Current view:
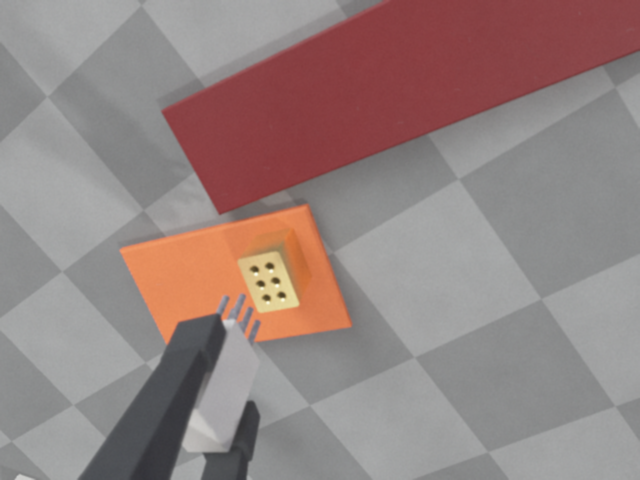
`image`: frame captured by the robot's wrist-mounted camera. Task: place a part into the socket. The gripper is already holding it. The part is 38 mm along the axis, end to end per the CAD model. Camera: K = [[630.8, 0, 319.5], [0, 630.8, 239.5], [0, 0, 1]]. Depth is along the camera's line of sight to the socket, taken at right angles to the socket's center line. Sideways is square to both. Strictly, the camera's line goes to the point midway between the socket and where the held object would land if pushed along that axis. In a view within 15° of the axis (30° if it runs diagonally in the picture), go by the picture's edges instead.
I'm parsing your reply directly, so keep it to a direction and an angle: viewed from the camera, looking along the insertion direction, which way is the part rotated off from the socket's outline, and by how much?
clockwise 3°
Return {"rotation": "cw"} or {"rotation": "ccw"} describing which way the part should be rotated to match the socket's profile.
{"rotation": "ccw"}
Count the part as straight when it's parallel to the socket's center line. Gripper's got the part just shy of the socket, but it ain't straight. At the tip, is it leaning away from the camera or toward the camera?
Toward
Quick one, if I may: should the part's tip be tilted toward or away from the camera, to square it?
Away
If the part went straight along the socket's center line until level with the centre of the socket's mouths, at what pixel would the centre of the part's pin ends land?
(264,274)
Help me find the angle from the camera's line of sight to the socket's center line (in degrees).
35 degrees
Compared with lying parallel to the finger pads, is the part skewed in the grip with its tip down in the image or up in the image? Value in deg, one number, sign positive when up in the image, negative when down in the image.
14
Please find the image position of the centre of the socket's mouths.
(268,283)
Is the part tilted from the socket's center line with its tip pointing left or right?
left
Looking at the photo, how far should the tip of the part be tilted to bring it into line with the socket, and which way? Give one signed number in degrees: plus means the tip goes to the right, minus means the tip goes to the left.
7°
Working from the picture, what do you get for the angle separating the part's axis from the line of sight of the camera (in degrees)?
51 degrees
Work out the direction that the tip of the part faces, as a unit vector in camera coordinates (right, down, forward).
[0.21, -0.65, 0.74]
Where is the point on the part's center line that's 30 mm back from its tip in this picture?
(204,402)
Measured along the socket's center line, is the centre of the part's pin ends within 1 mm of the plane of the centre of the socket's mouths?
no
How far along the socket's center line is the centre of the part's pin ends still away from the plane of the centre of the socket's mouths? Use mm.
20.0 mm
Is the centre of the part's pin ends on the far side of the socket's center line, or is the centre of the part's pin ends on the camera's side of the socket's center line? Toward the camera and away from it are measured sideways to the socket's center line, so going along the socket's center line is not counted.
camera's side
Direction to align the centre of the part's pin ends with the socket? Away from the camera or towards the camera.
away
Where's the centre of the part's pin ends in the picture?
(242,309)
